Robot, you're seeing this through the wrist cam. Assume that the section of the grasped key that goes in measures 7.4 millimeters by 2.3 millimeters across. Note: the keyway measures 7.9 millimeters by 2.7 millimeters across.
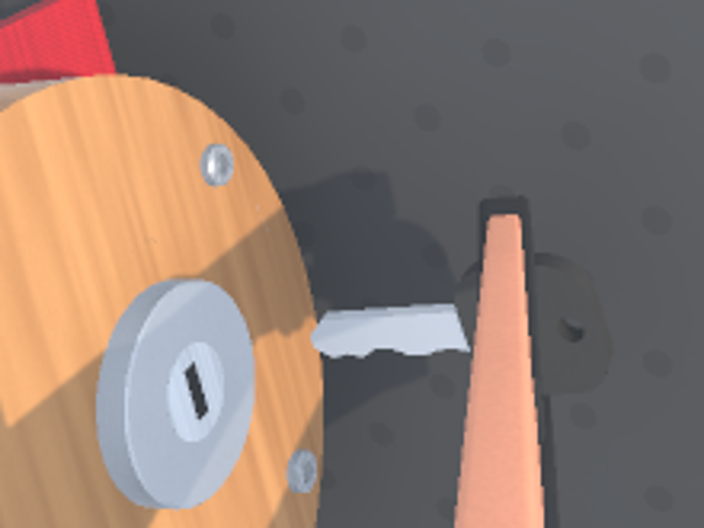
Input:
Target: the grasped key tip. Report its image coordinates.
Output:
(315, 338)

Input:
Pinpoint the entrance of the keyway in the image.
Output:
(196, 391)

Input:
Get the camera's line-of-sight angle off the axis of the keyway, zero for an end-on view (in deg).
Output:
54°

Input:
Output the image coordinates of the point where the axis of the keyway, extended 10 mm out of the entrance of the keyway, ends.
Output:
(254, 393)

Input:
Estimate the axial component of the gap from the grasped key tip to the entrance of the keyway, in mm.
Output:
6.4 mm

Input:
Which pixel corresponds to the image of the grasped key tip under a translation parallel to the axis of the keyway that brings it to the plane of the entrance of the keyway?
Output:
(280, 337)

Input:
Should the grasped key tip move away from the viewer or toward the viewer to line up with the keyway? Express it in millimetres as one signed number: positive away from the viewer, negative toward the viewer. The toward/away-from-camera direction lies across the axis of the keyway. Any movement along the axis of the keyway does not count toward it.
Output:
-21.5

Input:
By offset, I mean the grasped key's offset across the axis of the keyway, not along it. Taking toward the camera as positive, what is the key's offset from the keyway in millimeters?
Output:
-21.5 mm
